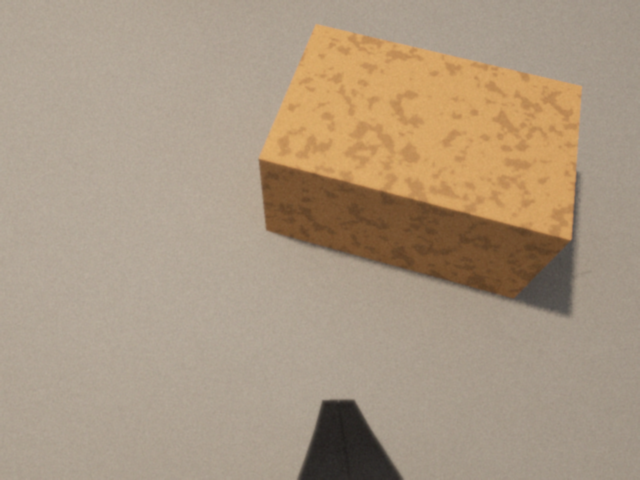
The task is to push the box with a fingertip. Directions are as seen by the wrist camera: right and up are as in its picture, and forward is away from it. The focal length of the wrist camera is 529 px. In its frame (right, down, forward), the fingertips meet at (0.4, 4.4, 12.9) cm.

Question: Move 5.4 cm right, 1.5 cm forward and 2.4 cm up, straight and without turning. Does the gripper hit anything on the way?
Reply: No

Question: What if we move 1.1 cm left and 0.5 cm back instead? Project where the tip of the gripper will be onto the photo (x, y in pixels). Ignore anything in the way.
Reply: (289, 427)

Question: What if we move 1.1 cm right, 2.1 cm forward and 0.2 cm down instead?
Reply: (374, 400)

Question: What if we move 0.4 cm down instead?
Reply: (337, 436)

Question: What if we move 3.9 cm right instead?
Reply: (499, 420)

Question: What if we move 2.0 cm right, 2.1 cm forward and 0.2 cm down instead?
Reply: (405, 402)
